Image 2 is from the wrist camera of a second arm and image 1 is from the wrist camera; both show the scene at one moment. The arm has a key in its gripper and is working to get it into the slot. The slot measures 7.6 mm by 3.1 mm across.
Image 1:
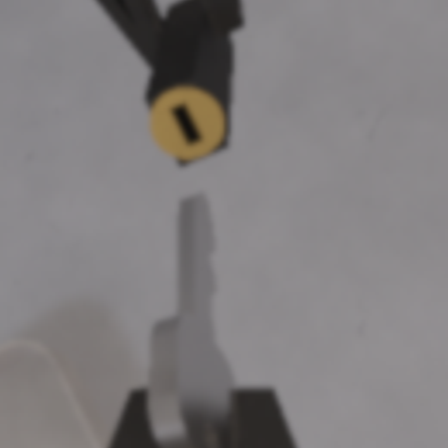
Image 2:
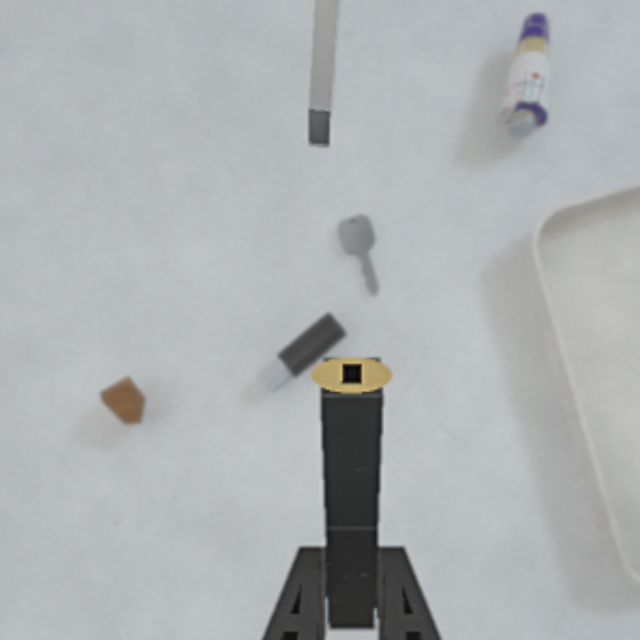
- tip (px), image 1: (197, 198)
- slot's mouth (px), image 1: (186, 124)
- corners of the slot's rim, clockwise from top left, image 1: (169, 108), (185, 101), (204, 139), (188, 146)
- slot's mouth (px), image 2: (351, 374)
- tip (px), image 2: (319, 145)
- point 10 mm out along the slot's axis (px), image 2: (351, 312)
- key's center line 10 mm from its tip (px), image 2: (325, 51)
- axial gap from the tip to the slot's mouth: 31.7 mm
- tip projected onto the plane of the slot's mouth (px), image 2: (325, 375)
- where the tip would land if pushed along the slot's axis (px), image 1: (207, 112)

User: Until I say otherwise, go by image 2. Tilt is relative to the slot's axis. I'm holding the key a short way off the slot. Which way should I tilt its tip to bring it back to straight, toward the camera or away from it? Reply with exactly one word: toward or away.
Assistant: away

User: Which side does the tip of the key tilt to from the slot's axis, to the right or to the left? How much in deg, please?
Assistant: left, 6°

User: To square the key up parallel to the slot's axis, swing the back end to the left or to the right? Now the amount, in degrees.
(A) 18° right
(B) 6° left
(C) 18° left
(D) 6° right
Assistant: B

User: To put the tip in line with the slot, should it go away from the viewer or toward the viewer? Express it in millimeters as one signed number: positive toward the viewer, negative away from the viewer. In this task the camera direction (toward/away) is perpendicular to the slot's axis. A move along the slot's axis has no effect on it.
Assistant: -0.4
